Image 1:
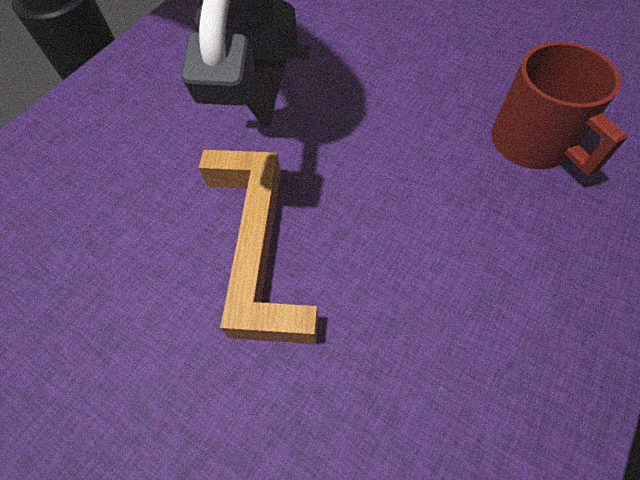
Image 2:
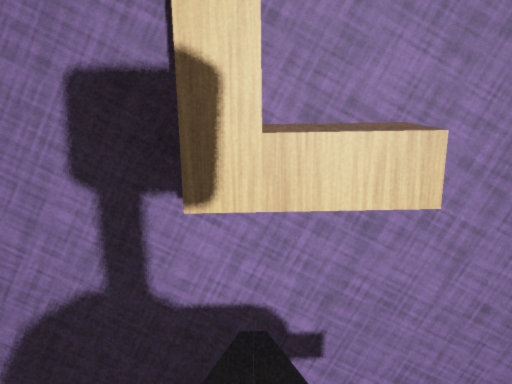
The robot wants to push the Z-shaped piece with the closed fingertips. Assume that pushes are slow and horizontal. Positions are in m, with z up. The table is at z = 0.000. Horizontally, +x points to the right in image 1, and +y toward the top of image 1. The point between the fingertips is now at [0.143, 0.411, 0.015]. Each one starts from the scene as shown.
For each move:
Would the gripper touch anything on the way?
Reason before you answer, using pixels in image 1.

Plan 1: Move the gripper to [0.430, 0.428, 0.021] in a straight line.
Path of the gripper's tip: [267, 124] to [572, 98]
Height above the table: 0.015 m to 0.021 m
After 0.196 m, a finger hits the mug at [522, 65].
Answer: Yes.

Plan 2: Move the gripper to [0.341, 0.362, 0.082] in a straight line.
Path of the gripper's tip: [267, 124] to [516, 101]
Height above the table: 0.015 m to 0.082 m
Nothing is in the way.
Answer: No.

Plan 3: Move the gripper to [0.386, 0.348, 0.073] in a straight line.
Path of the gripper's tip: [267, 124] to [577, 123]
Height above the table: 0.015 m to 0.073 m
Nothing is in the way.
Answer: No.

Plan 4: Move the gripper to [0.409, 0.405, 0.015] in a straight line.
Path of the gripper's tip: [267, 124] to [552, 121]
Height above the table: 0.015 m to 0.015 m
After 0.193 m, a finger hits the mug at [522, 72].
Answer: Yes.

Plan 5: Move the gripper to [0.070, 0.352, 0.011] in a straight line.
Path of the gripper's tip: [267, 124] to [182, 178]
Height above the table: 0.015 m to 0.011 m
After 0.057 m, a finger hits the Z-shaped piece at [211, 150].
Answer: Yes.
